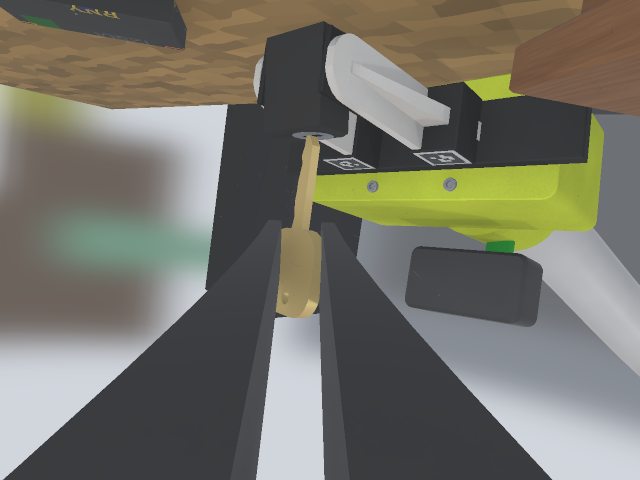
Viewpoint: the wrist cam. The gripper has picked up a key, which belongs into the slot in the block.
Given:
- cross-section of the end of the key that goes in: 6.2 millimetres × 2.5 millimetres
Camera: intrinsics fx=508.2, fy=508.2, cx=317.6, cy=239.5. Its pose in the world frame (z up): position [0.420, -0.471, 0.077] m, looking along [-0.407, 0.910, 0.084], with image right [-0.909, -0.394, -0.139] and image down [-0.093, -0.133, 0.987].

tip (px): (311, 136)
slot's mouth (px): (313, 136)
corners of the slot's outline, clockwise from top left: (301, 136), (318, 134), (324, 135), (307, 137)
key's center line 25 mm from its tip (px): (300, 222)
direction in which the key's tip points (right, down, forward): [0.13, -0.99, 0.00]
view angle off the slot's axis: 79.7 deg
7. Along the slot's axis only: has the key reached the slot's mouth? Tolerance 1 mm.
yes
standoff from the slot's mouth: 0.5 mm
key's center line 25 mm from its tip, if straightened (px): (308, 223)
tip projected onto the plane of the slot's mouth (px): (312, 134)
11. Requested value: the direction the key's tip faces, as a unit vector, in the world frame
[-0.03, 0.08, -1.00]
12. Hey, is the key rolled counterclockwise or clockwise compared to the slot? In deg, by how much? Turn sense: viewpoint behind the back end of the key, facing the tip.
17.0 deg counterclockwise
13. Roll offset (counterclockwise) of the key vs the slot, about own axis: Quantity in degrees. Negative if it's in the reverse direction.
17.0
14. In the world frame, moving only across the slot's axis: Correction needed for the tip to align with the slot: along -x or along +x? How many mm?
1.1 mm -x
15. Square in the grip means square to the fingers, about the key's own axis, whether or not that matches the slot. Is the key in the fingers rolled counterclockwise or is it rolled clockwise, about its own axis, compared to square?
clockwise
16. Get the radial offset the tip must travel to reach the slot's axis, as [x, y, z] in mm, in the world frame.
[-1.1, 1.8, 0.1]
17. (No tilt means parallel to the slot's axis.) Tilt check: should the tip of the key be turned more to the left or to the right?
left
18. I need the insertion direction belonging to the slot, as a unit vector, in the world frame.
[0.06, 0.10, -0.99]
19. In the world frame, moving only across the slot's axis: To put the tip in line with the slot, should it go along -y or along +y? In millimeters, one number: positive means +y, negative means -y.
1.8
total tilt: 5.5 deg
